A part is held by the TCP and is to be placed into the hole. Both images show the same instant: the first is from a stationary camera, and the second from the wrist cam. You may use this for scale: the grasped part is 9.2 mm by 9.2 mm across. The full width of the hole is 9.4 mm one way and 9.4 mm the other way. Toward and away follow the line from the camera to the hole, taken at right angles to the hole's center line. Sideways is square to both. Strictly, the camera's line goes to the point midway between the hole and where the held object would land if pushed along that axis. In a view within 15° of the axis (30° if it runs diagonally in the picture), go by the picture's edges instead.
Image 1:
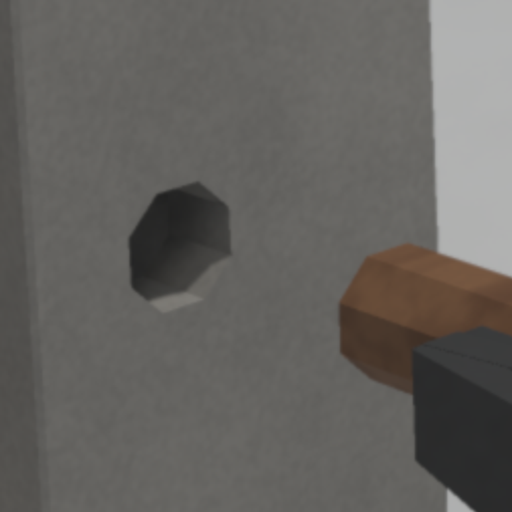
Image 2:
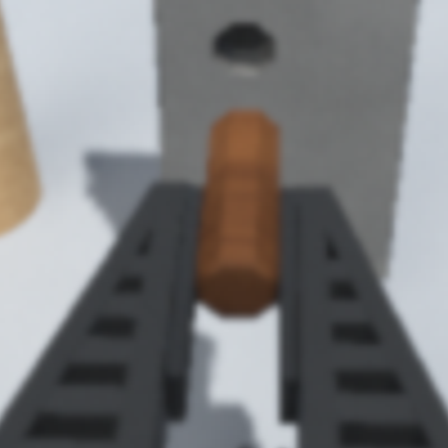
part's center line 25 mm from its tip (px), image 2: [238, 267]
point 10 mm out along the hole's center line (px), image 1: [265, 277]
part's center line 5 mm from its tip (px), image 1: [432, 326]
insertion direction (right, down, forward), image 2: [0.03, -0.55, 0.83]
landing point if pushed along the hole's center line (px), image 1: [189, 240]
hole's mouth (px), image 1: [180, 247]
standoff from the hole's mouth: 22.2 mm
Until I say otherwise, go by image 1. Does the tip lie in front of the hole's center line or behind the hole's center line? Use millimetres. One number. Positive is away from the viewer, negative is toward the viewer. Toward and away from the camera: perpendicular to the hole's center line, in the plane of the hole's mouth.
0.5
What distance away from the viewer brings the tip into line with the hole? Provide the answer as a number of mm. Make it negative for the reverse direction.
-0.5
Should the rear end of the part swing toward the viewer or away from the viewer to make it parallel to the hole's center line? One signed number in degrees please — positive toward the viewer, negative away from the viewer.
0
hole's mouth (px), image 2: [244, 49]
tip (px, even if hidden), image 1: [385, 309]
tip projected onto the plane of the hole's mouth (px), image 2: [249, 47]
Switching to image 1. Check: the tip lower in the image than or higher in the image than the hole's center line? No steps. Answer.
higher
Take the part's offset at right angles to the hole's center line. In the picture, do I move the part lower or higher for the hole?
Move it lower in the picture.
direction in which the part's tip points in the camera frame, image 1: [-0.73, -0.14, 0.68]
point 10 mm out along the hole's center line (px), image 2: [242, 86]
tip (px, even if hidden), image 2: [245, 135]
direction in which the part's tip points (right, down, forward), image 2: [0.03, -0.55, 0.83]
